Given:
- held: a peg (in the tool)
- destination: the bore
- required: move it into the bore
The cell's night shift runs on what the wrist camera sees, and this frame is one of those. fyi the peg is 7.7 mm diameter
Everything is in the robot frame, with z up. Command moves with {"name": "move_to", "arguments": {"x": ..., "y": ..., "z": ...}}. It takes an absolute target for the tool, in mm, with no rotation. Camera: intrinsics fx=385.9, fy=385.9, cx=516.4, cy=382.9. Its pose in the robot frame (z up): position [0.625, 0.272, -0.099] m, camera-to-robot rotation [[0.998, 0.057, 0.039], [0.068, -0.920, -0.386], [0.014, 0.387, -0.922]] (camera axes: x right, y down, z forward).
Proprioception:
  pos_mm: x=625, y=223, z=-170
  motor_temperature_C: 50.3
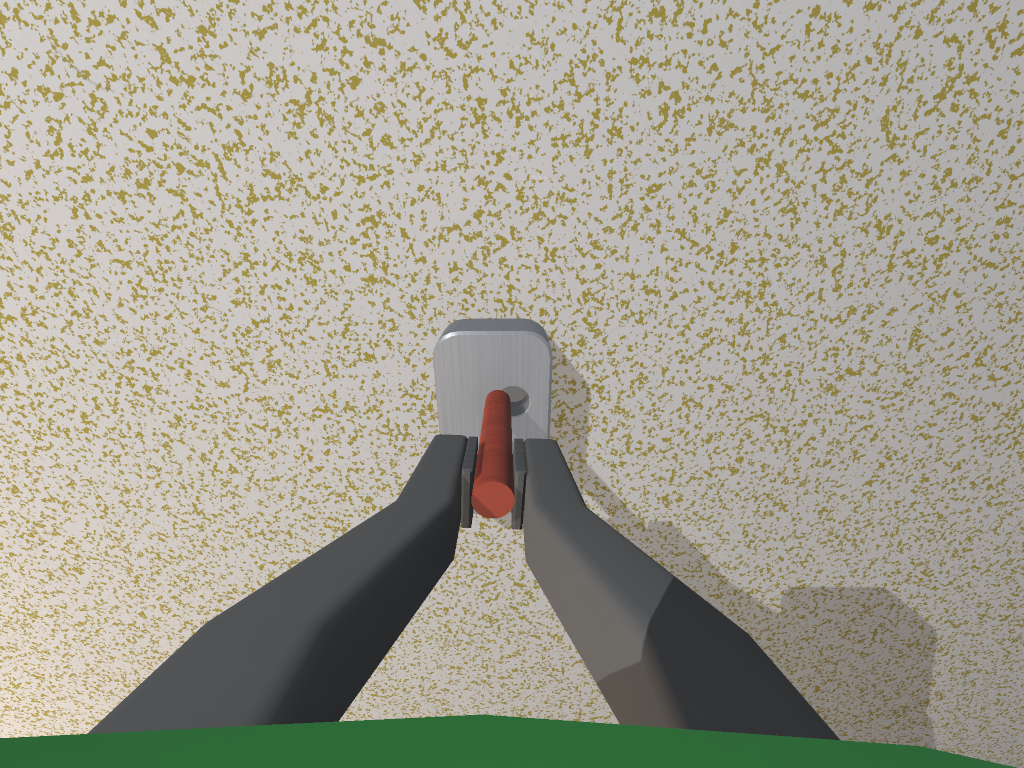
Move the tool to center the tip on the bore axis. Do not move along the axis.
{"name": "move_to", "arguments": {"x": 630, "y": 223, "z": -170}}
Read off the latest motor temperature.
50.3 C
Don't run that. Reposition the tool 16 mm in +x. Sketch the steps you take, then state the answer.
Now at x=625, y=223, z=-170
Move by x=16, y=0, z=0
x: 625 + 16 = 641
y: 223 + 0 = 223
z: -170 + 0 = -170
Answer: {"name": "move_to", "arguments": {"x": 641, "y": 223, "z": -170}}
